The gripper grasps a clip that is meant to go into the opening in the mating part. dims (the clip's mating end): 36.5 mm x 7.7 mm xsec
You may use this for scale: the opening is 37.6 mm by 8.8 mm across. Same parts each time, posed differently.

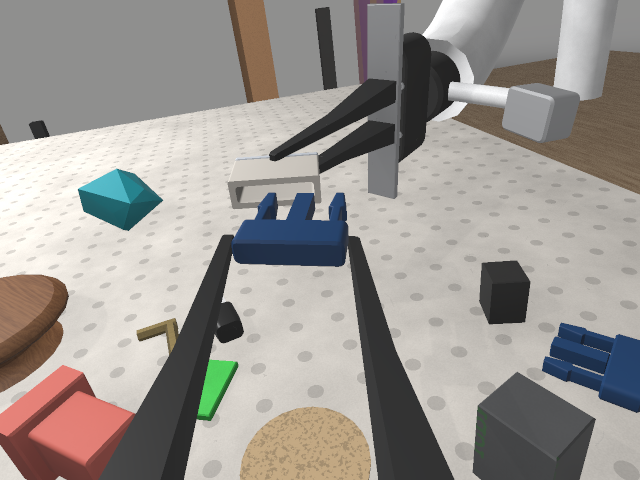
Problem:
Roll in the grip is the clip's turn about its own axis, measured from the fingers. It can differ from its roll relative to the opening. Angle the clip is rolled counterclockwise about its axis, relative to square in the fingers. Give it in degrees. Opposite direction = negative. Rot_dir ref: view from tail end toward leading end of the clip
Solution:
6
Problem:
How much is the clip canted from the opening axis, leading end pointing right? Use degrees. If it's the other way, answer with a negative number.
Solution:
10
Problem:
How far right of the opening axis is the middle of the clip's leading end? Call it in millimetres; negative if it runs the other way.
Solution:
14.2
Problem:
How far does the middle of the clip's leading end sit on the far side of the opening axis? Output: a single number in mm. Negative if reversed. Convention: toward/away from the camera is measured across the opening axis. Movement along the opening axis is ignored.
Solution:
-9.3
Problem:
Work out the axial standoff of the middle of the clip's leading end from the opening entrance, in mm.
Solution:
23.8

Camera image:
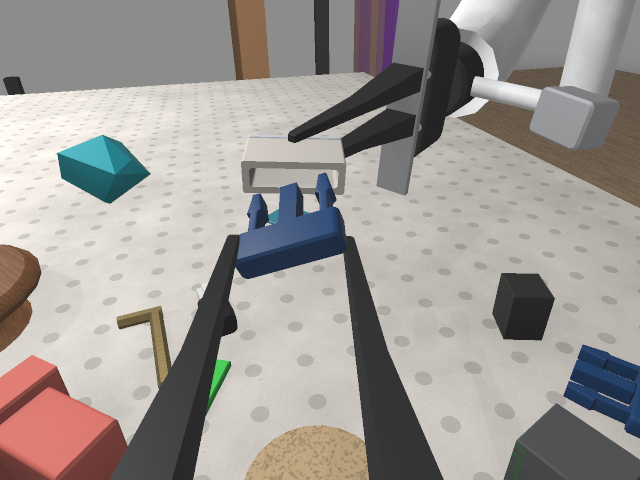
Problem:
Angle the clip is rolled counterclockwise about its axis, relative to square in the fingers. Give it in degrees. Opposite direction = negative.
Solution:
22
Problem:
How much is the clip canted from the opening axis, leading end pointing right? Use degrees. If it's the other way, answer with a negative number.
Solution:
-1
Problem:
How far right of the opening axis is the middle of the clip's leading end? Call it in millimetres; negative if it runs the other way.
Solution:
-0.6
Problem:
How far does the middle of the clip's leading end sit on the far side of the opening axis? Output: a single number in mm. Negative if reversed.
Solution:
3.5
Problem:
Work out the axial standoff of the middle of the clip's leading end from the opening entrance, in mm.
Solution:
4.8

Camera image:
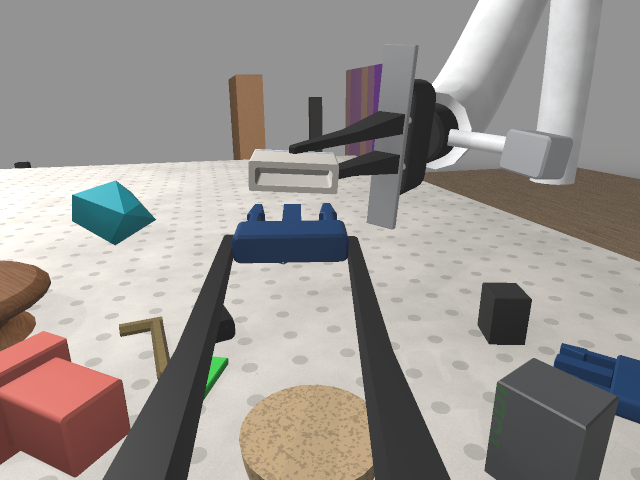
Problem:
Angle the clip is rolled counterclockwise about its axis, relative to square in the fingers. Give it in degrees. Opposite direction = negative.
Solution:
2
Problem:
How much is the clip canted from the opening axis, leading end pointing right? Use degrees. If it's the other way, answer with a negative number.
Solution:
0
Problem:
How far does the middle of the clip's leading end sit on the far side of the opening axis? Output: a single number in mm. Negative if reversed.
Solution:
7.5
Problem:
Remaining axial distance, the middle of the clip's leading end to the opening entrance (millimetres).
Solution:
Unclear from nearly end-on: about 18 to 41 mm. A look from the side would settle it.

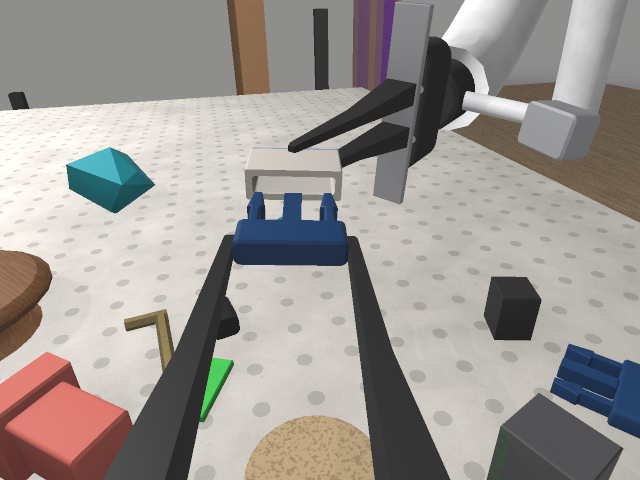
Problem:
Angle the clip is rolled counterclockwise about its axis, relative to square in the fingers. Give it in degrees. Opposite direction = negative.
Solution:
0
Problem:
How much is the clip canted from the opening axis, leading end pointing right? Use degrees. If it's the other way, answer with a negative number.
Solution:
0
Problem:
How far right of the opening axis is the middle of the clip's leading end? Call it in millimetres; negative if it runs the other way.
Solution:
0.0
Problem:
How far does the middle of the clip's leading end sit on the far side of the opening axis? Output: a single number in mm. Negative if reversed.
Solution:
0.0
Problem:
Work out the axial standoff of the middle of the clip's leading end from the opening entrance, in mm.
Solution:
14.6

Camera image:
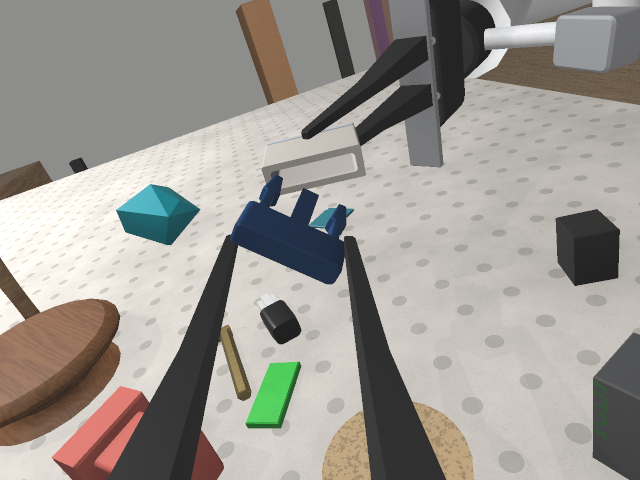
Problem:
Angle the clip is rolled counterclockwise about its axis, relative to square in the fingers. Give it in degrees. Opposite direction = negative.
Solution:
-21
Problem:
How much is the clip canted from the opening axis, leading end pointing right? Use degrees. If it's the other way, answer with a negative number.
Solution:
12
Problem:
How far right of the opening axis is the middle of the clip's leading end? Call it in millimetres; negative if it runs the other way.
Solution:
-2.9
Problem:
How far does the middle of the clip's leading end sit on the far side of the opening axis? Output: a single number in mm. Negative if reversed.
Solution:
7.1
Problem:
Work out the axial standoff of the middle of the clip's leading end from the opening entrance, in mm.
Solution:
10.8

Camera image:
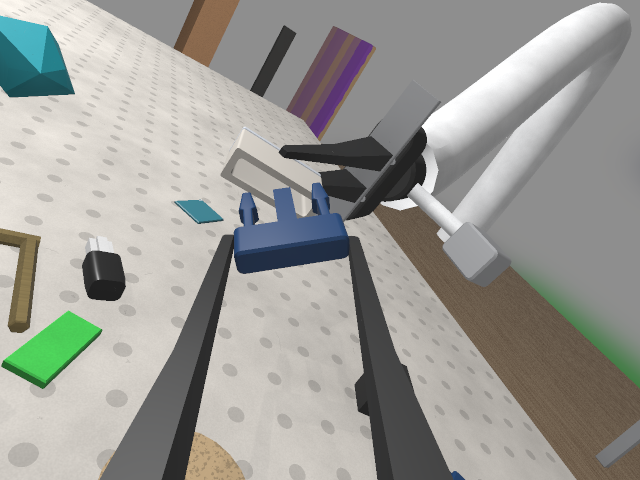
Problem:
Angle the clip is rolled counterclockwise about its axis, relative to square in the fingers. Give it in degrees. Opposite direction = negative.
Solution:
6
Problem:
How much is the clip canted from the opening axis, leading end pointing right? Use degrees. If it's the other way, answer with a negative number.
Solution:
-7
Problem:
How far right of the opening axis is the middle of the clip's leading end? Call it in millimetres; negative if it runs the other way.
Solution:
3.9
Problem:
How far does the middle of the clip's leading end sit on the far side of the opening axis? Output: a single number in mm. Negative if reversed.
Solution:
1.2
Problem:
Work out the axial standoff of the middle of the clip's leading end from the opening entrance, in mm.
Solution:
3.6

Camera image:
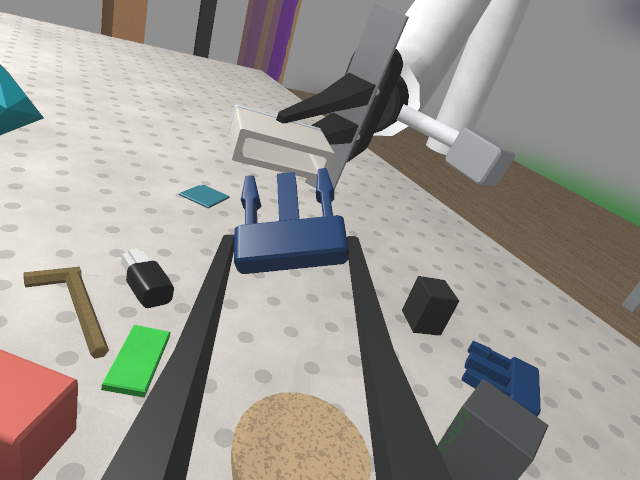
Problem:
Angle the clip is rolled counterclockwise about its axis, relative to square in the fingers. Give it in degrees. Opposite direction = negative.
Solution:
5
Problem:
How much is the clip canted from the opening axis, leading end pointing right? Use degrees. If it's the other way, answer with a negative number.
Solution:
12
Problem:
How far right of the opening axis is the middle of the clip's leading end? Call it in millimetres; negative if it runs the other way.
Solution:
-2.4
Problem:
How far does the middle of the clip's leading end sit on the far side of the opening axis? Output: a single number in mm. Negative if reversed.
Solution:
0.4
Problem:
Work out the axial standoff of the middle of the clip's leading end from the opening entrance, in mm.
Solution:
17.3
